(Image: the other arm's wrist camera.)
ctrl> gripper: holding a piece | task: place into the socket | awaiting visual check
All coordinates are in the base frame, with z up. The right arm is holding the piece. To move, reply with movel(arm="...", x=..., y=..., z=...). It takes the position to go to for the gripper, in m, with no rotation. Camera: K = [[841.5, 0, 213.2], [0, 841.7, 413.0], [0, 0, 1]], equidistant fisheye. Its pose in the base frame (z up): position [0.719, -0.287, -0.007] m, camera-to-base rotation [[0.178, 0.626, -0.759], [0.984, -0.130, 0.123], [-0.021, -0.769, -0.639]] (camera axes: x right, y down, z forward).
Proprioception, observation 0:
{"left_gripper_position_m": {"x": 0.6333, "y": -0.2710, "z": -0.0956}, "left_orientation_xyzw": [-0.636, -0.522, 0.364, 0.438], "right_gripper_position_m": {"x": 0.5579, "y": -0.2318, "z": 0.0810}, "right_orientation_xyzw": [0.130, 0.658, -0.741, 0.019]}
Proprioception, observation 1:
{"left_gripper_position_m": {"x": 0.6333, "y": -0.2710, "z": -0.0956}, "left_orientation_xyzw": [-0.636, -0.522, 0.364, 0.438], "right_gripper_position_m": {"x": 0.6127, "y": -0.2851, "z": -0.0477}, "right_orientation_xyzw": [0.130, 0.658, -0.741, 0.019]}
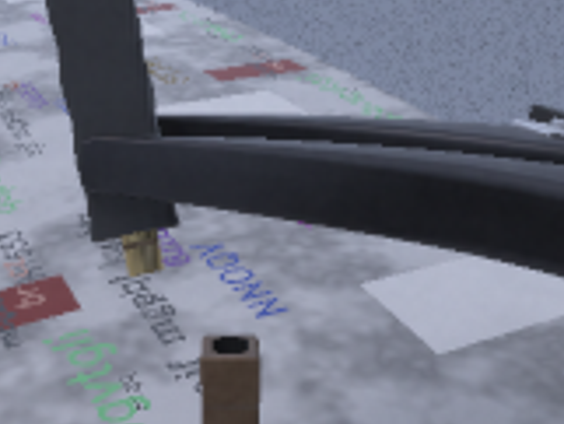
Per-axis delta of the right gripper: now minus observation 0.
{"x": 0.0548, "y": -0.0533, "z": -0.1287}
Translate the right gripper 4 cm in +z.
movel(arm="right", x=0.6127, y=-0.2851, z=-0.0077)
